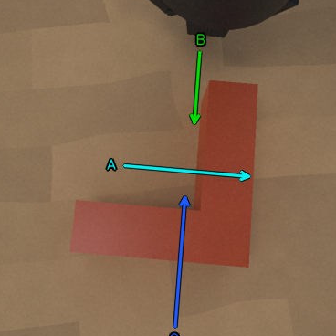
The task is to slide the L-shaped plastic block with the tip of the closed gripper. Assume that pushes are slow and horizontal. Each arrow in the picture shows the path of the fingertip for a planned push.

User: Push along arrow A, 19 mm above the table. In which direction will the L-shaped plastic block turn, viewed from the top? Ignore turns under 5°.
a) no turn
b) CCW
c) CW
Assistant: c
